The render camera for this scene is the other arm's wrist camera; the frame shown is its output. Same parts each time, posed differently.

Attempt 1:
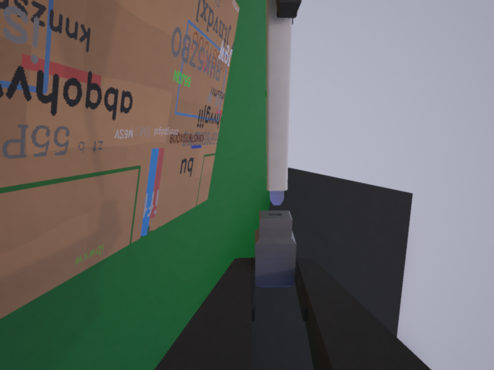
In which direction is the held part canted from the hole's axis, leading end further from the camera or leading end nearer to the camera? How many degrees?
Further, 10°
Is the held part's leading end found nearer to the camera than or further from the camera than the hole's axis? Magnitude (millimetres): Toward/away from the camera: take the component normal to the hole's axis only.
Nearer, 6.1 mm
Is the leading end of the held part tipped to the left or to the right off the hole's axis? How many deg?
Right, 1°
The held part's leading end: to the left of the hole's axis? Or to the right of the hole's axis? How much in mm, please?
Right, 0.5 mm
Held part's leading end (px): (276, 204)
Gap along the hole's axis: 5.8 mm

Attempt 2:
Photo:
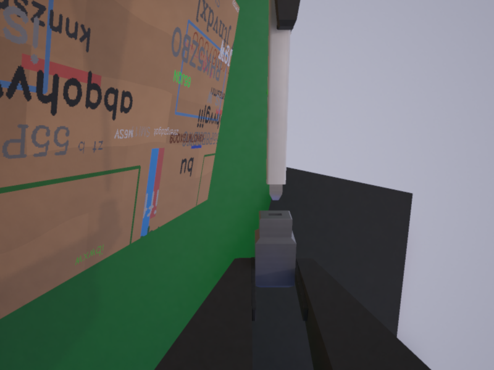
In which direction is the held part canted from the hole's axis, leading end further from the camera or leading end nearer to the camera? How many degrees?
0°
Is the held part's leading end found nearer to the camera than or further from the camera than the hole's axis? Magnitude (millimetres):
0.0 mm
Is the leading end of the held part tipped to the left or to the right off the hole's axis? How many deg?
0°
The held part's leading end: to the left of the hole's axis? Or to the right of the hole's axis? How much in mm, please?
0.0 mm
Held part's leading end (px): (275, 199)
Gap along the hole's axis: 5.6 mm

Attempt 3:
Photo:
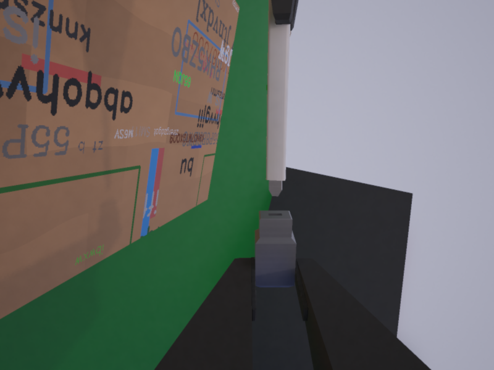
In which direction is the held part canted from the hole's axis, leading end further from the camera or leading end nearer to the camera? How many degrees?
0°
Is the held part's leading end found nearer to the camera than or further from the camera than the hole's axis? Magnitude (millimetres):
Further, 0.1 mm
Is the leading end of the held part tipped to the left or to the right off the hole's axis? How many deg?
0°
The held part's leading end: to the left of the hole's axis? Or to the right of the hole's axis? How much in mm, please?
Left, 0.1 mm
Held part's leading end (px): (275, 195)
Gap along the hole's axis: 7.0 mm
